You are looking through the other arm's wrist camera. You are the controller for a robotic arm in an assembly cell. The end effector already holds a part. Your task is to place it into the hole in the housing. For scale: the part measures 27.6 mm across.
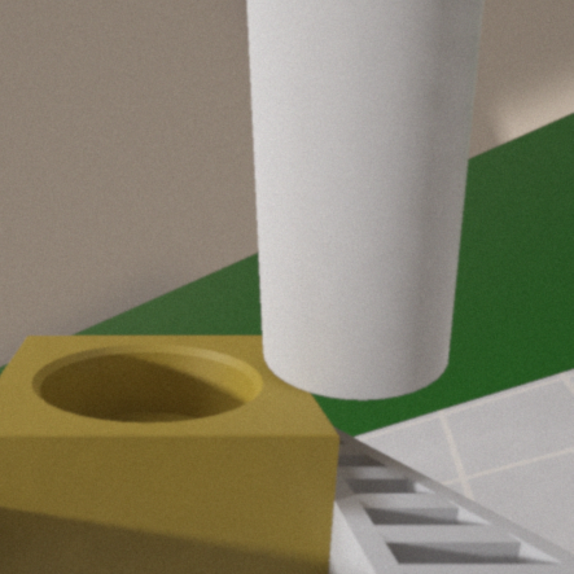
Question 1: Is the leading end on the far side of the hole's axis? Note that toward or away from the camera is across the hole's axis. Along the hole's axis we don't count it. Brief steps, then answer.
Leading end at (352, 349), hole at (147, 376)
Gap along the axis ≈ 3.5 mm
Pushed straight in, it lands at (350, 370)
Its miss has a component of 16.7 px away from the camera
Scale that way ≈ 2.07 px/mm
Offset = 16.7 / 2.07 = 8.1 mm
Answer: yes
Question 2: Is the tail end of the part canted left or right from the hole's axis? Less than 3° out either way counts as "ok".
left
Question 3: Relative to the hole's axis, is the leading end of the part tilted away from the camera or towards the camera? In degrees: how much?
away, 13°
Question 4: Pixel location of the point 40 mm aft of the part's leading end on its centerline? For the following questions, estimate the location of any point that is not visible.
(358, 83)
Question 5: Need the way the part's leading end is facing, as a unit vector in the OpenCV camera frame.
[0.12, 0.89, 0.45]
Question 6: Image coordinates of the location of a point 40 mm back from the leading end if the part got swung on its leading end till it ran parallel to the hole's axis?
(373, 81)
